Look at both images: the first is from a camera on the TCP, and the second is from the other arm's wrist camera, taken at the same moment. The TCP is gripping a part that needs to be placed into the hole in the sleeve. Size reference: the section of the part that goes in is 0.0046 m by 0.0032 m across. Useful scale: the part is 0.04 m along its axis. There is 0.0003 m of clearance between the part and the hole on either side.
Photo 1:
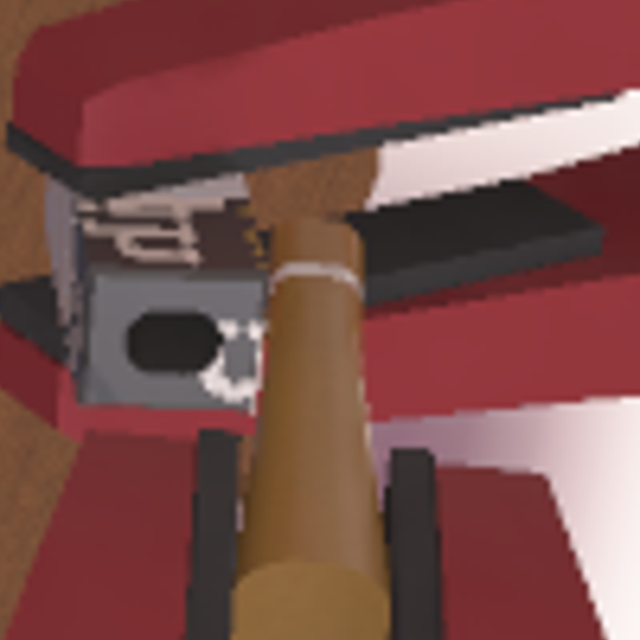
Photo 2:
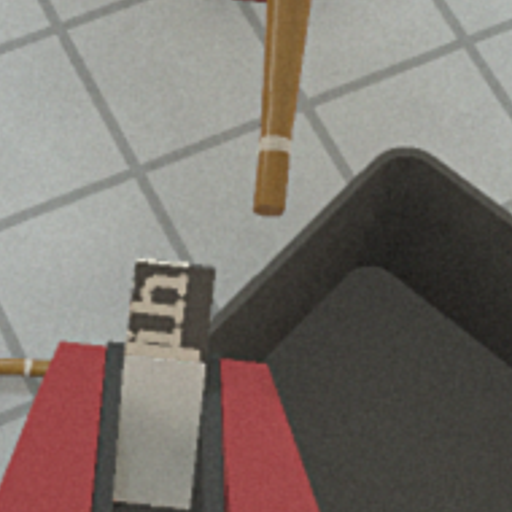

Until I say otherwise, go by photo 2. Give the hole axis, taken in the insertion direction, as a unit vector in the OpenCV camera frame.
[-0.11, 0.99, -0.05]
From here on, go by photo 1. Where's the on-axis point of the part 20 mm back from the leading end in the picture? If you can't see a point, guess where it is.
x=312, y=419
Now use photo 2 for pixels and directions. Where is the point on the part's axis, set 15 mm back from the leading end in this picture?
x=282, y=71
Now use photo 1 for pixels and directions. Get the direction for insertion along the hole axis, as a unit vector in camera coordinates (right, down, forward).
[-0.12, -0.44, 0.89]
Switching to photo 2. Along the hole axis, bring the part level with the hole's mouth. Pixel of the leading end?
x=262, y=270
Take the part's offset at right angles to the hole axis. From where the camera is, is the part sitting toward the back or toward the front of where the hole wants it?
front
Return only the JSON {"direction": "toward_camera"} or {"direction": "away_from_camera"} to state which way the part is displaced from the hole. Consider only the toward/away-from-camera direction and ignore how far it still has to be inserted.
{"direction": "toward_camera"}
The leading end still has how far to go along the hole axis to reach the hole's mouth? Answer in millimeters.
6.0 mm
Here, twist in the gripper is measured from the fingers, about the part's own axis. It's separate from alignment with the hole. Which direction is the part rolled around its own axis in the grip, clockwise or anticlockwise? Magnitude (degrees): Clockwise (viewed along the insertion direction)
0 deg
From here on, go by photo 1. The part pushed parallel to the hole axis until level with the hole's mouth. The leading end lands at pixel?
x=300, y=198
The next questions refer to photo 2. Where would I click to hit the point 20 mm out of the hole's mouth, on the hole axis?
x=195, y=77
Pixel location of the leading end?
x=268, y=211
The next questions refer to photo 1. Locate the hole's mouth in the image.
x=173, y=343
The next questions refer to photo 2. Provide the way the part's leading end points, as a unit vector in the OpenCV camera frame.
[-0.11, 0.98, -0.19]
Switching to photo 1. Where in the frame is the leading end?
x=315, y=245
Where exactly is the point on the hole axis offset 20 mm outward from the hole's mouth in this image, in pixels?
x=213, y=521
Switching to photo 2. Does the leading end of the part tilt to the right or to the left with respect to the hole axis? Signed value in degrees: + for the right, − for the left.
0
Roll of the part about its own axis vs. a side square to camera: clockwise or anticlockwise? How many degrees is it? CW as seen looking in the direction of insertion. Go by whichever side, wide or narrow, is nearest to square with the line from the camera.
Hard to tell from this view: probably between 12 deg clockwise and 16 deg anticlockwise. I'd look again from closer, or from another side.
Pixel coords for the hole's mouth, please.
x=174, y=266
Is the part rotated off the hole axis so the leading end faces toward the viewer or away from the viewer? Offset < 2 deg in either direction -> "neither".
toward
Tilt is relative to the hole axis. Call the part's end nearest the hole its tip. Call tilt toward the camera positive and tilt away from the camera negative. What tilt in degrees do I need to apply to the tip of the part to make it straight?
-8°
